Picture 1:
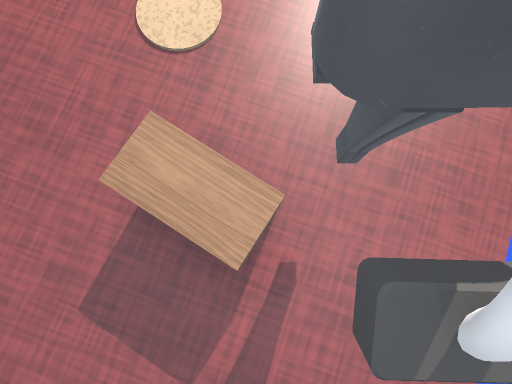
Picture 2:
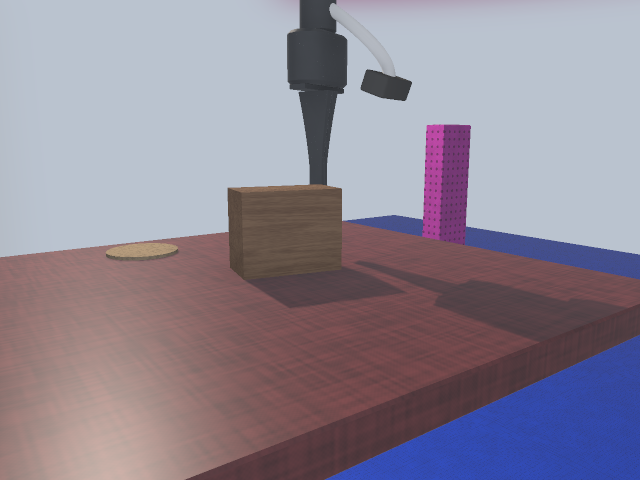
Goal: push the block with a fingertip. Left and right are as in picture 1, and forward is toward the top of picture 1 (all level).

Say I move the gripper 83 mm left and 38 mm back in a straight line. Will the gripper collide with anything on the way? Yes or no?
Yes
